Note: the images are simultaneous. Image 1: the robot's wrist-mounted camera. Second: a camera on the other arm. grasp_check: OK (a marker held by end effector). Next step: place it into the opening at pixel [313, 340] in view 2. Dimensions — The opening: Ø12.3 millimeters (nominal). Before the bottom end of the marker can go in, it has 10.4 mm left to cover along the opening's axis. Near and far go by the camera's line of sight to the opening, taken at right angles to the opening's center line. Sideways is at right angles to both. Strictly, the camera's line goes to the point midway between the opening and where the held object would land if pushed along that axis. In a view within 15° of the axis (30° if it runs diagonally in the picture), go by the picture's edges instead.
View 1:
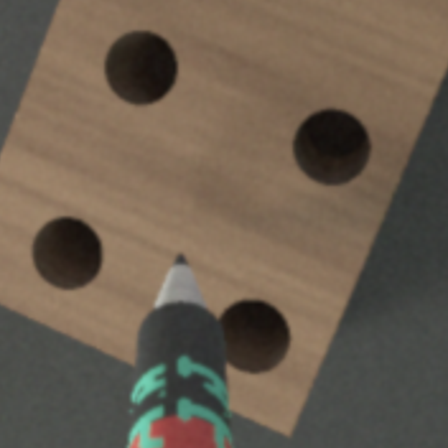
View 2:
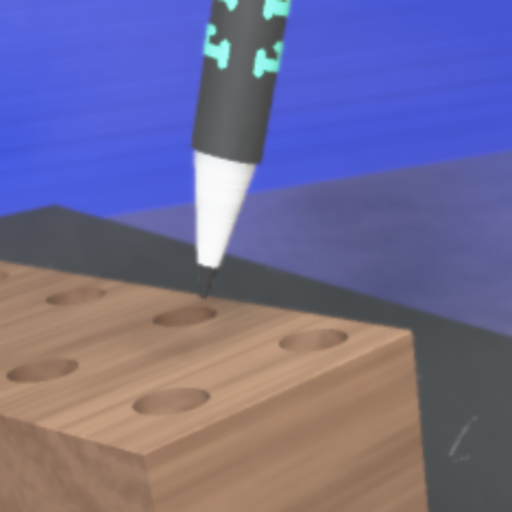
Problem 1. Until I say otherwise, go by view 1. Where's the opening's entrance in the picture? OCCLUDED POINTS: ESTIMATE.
[252, 336]
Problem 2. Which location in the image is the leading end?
[180, 256]
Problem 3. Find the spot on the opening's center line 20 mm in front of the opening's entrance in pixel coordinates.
[239, 374]
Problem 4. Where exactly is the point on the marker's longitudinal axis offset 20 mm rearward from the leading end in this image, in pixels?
[180, 325]
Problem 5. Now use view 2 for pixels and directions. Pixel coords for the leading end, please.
[202, 298]
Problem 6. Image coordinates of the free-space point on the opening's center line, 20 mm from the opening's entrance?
[298, 224]
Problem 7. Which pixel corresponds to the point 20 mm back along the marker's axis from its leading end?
[222, 176]
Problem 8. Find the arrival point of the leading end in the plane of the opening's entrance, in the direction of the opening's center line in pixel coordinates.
[212, 357]
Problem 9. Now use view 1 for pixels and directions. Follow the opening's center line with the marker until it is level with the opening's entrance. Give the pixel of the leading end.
[191, 243]
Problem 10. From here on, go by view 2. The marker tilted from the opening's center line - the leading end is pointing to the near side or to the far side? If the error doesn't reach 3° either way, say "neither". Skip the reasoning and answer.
neither
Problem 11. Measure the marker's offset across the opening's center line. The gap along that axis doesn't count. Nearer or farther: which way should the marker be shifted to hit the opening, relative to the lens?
Farther
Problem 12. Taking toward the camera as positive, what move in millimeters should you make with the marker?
-2.8 mm
